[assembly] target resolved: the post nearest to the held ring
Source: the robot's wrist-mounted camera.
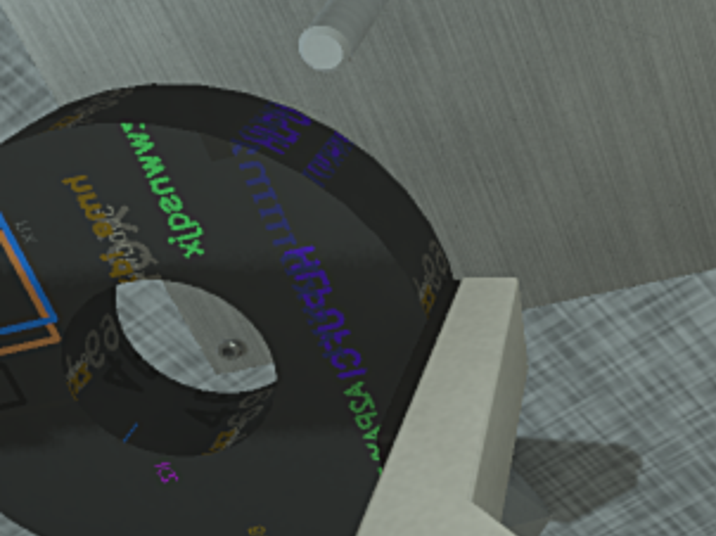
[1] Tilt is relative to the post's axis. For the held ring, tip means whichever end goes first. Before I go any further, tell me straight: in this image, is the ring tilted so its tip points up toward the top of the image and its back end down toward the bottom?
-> No

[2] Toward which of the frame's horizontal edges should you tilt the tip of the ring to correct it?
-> Toward the top edge

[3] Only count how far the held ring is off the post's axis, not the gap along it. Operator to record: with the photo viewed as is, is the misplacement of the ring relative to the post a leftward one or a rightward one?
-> Rightward

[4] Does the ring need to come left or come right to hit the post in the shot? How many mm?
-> Left, 2.7 mm

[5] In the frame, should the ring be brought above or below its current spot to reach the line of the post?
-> Above
